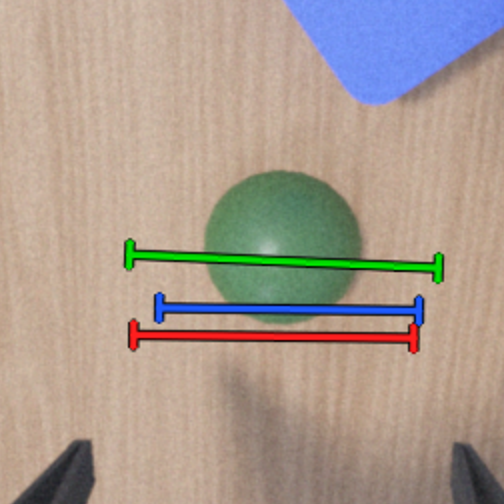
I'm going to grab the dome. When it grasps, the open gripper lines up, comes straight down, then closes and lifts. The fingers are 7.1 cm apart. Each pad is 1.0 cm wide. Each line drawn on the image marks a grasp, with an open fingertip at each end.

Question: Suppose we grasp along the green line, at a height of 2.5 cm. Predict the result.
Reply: The fingers miss it, and close on air.
